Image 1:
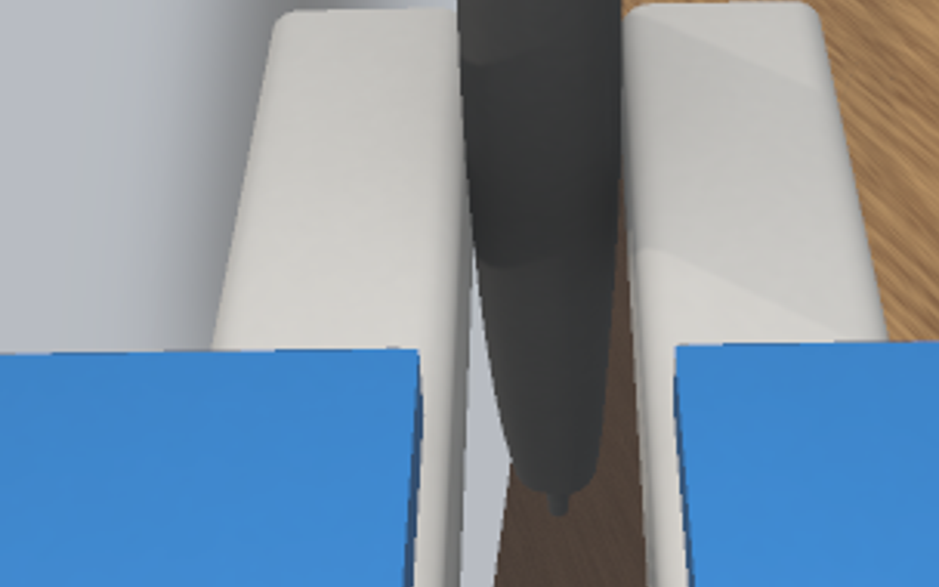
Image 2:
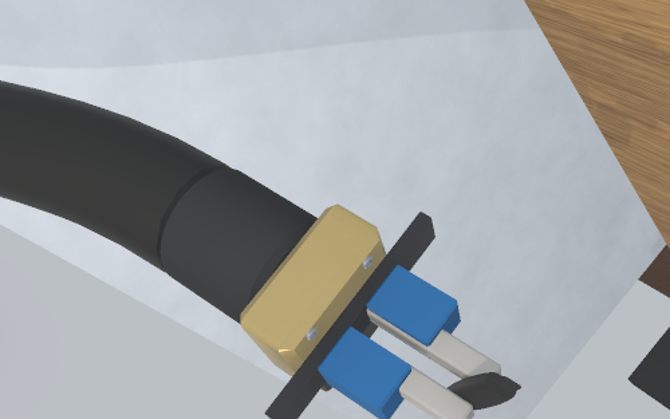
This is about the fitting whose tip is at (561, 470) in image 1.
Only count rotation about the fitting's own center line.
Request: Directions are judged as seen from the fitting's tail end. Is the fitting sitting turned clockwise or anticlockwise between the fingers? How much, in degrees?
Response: 6 degrees clockwise
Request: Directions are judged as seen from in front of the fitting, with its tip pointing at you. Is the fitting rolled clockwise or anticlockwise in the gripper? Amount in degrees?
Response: 6 degrees anticlockwise
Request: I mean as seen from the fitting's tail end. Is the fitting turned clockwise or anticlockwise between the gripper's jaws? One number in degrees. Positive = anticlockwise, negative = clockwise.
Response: -6
